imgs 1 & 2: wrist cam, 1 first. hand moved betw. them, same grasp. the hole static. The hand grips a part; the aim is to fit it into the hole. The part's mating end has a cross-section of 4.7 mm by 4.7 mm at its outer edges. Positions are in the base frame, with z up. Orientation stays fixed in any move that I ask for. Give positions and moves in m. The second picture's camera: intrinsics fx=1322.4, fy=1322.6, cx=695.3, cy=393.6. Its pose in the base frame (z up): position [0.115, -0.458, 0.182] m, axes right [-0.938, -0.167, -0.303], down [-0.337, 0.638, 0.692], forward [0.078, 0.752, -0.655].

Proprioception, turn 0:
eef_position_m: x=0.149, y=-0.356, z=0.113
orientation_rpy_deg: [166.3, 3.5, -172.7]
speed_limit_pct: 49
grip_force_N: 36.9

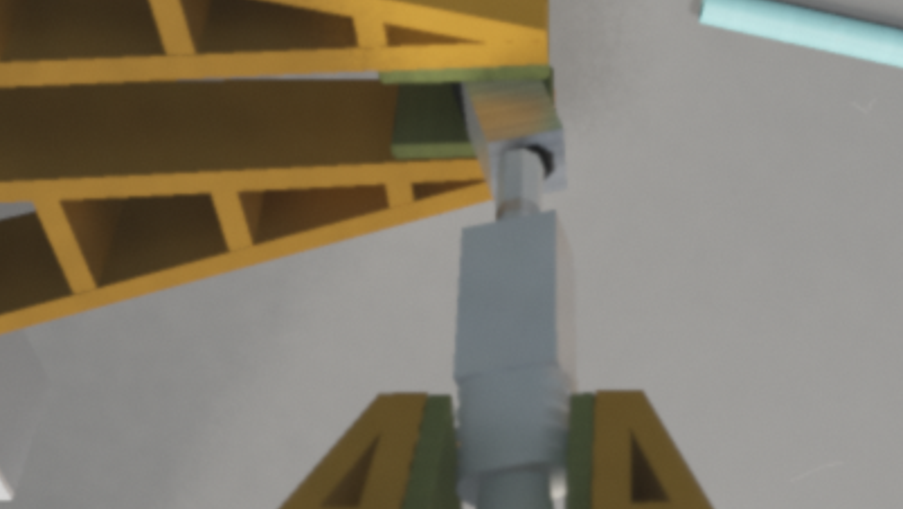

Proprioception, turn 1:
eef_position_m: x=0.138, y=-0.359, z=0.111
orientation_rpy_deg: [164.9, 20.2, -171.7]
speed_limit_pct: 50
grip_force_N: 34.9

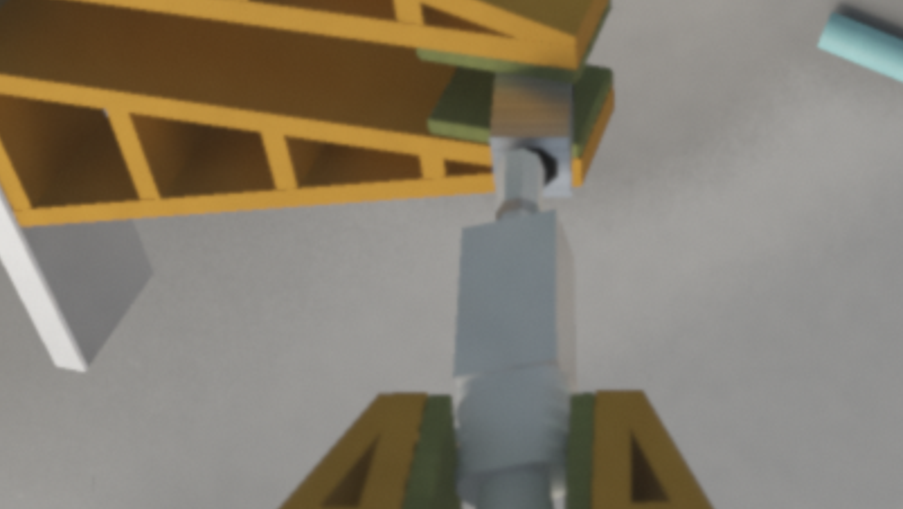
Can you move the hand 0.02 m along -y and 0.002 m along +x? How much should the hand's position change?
x=0.002, y=-0.020, z=0.000
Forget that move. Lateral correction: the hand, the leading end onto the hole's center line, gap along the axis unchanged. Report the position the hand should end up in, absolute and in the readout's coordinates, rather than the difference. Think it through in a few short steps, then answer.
Now at x=0.138, y=-0.359, z=0.111
Move by x=-0.001, y=0.001, z=0.000
x: 0.138 - 0.001 = 0.137
y: -0.359 + 0.001 = -0.358
z: 0.111 + 0.000 = 0.111
Answer: x=0.137, y=-0.358, z=0.111
